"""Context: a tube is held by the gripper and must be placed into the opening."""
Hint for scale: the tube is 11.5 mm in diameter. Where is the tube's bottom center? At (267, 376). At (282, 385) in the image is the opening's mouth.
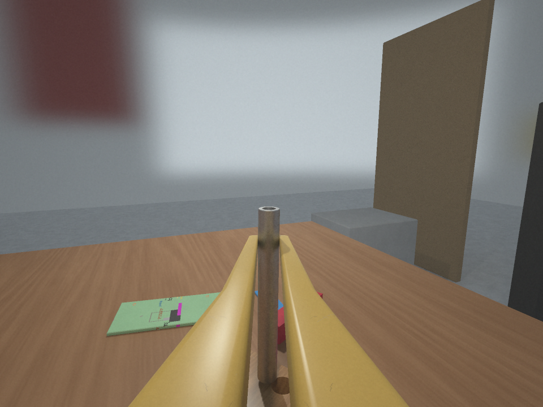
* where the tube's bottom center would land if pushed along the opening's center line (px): (267, 380)
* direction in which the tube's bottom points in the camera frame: [-0.01, 0.98, 0.20]
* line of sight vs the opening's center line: 48.6°
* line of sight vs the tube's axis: 49.4°

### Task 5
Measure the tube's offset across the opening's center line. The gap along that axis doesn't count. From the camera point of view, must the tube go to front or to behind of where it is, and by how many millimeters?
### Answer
To front, 4 mm

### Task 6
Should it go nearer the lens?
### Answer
Yes
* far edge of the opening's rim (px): (282, 376)
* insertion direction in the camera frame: [0.01, 0.98, 0.19]
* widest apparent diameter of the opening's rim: 23 px
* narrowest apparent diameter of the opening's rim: 18 px
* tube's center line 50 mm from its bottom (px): (268, 298)

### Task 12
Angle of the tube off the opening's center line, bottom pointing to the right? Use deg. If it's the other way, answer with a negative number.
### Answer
-0.9

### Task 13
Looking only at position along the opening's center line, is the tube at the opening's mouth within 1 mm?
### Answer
no
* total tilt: 1.0°
